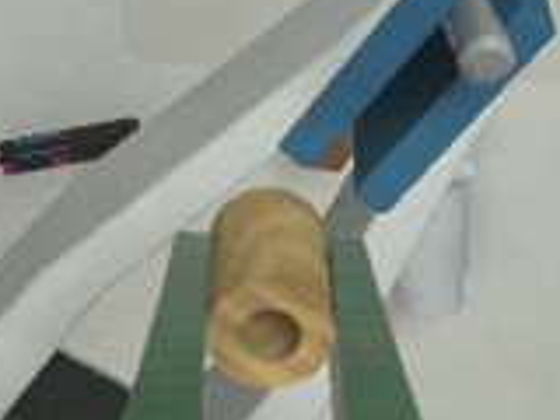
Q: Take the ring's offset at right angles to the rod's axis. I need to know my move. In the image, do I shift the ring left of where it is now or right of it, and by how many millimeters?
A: Right of it, 31.1 mm
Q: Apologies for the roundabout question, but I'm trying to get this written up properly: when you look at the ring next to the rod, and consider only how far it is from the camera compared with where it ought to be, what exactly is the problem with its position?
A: It's too far from the camera
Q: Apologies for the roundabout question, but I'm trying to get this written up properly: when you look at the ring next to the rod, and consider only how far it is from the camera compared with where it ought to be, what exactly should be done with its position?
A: Move it closer to the camera
